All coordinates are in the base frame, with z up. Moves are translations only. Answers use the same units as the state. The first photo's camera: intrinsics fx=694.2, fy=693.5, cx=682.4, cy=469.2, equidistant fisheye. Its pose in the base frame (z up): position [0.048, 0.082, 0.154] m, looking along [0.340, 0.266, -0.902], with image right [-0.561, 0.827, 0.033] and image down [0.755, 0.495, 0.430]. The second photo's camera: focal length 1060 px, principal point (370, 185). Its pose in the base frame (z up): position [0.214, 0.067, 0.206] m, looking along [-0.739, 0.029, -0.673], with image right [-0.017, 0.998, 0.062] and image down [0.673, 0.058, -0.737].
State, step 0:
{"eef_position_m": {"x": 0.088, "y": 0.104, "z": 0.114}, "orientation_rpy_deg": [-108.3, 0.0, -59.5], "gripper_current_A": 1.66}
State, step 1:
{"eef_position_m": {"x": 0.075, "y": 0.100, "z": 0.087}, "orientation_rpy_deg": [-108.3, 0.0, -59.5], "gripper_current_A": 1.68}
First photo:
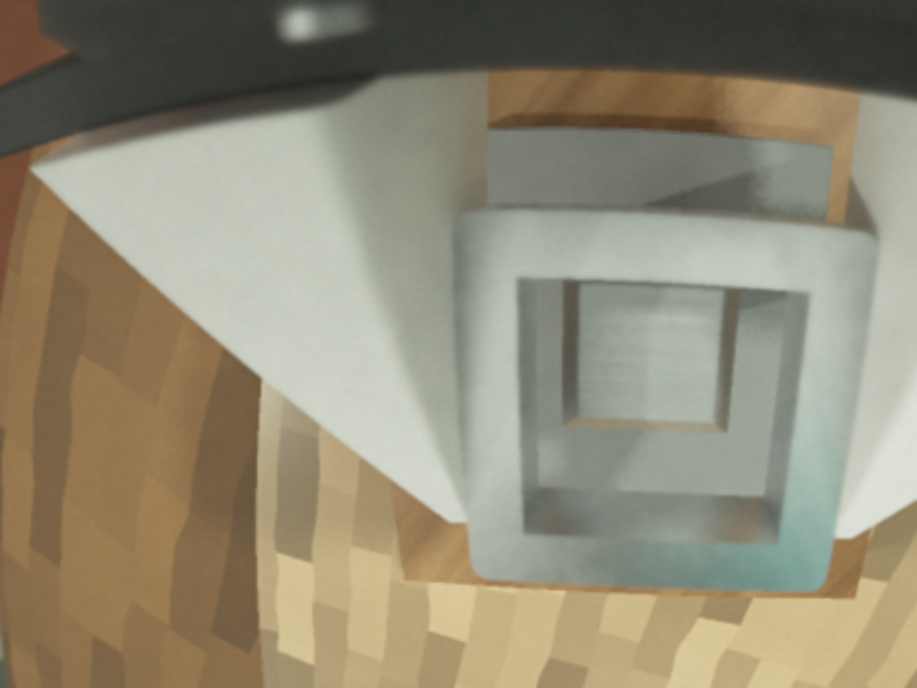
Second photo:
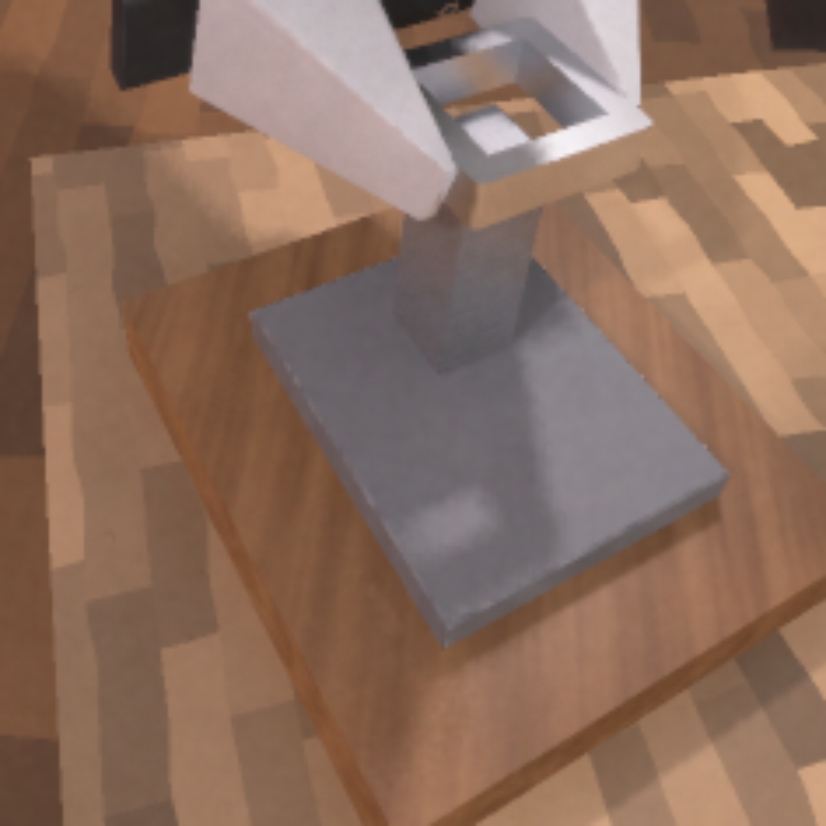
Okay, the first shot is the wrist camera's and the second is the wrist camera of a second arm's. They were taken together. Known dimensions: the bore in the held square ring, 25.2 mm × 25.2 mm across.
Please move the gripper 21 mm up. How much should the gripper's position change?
{"x": 0.000, "y": 0.000, "z": 0.021}
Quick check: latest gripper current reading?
1.68 A
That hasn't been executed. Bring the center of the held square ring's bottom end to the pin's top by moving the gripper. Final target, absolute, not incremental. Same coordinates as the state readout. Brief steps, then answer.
Now at {"x": 0.075, "y": 0.100, "z": 0.087}
Move by {"x": -0.002, "y": -0.002, "z": -0.002}
x: 0.075 - 0.002 = 0.073
y: 0.100 - 0.002 = 0.098
z: 0.087 - 0.002 = 0.085
So: {"x": 0.073, "y": 0.098, "z": 0.085}
